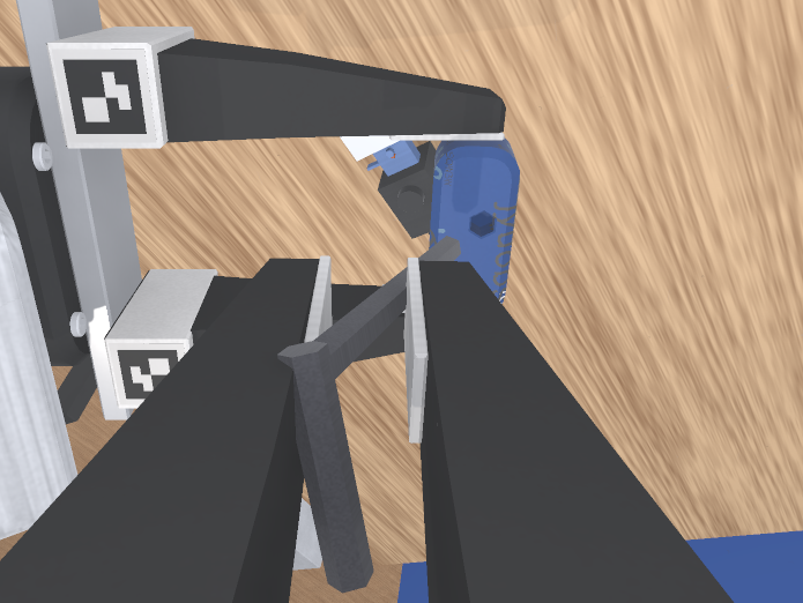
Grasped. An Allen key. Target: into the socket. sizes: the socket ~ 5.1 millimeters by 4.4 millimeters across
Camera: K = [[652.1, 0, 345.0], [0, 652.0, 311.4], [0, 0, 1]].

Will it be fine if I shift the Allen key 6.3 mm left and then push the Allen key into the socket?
No. That move goes the wrong way. Swing the Allen key's back end 11° right and 12° away from the camera, pivoting on its leading end. Turn it 14° clockwise, as seen from its back end. Shift the Allen key 6.3 mm right. Then slide it straight in.
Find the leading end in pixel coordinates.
(449, 248)
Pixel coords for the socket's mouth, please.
(482, 224)
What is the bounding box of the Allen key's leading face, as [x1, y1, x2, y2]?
[436, 235, 461, 260]
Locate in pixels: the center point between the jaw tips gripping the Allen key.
(368, 296)
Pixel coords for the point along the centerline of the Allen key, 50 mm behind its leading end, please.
(352, 333)
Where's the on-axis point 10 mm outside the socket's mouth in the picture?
(485, 244)
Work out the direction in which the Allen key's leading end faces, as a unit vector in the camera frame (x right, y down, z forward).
[0.35, -0.27, 0.90]
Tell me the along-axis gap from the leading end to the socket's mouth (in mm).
11.1 mm
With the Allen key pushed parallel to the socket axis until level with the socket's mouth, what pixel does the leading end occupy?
(449, 227)
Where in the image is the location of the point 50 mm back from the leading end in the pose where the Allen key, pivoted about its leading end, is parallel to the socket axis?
(449, 416)
